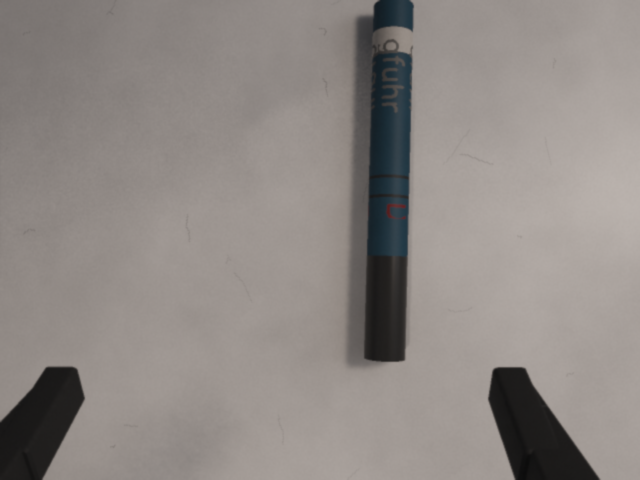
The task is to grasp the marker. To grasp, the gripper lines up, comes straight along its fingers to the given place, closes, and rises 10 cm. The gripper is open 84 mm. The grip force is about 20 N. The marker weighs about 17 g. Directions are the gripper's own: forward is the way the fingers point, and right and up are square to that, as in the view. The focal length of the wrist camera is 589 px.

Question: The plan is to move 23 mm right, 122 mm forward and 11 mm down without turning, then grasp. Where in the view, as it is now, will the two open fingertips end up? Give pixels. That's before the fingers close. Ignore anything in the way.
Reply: [258, 198] and [470, 197]

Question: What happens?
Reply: It's held firmly, and lifts cleanly.

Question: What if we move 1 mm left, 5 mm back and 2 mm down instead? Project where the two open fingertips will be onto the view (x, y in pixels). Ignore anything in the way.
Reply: [69, 404] and [487, 405]

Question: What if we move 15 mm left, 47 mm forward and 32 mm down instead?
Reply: [112, 360] and [389, 360]

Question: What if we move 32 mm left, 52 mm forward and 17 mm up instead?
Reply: [26, 206] and [332, 204]

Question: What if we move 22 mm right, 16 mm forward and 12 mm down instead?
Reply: [207, 377] and [559, 378]

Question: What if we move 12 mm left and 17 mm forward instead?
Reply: [57, 334] and [419, 334]

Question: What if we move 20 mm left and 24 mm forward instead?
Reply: [38, 317] and [383, 317]
